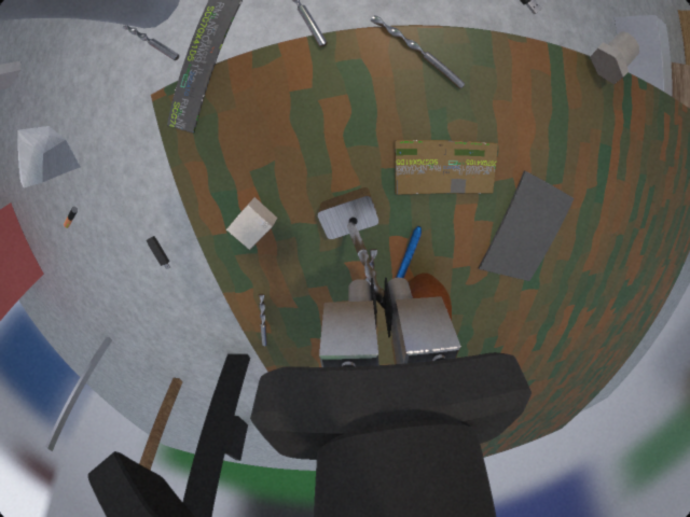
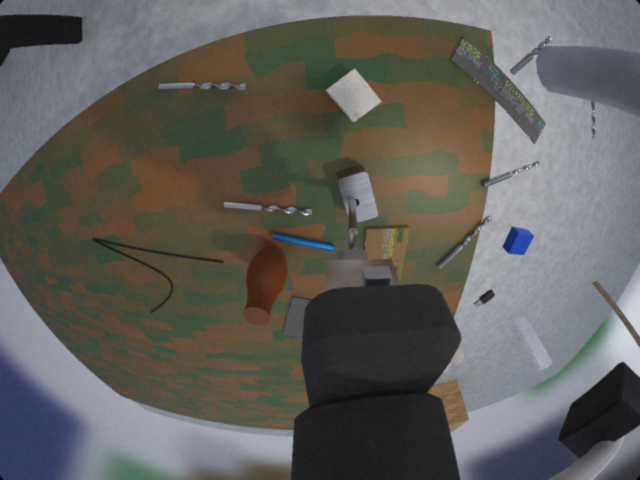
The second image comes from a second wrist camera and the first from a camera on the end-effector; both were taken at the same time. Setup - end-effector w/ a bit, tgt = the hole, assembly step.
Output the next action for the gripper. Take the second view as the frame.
Tilt the bit's tail end 8° right and 9° toward the camera, pivoting on its leading end. Move the bit 2.4 mm right and 2.6 mm away from the camera. Then guide it straight in.
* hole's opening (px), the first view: [353, 221]
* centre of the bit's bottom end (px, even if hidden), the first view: [351, 225]
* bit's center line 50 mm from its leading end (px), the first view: [366, 263]
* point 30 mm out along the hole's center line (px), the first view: [354, 239]
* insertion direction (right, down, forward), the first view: [0.01, -0.54, 0.84]
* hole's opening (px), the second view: [355, 202]
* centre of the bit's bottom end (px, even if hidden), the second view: [352, 201]
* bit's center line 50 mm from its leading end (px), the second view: [353, 242]
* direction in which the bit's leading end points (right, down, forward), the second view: [0.08, -0.69, 0.72]
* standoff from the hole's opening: 1.7 mm
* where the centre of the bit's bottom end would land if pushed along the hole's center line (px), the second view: [352, 200]
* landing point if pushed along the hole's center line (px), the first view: [351, 224]
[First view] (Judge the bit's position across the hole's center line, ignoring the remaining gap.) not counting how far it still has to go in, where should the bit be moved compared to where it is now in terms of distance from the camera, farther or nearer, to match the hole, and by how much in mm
nearer, 3.1 mm
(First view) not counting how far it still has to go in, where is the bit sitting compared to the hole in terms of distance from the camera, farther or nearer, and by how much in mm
farther, 3.1 mm
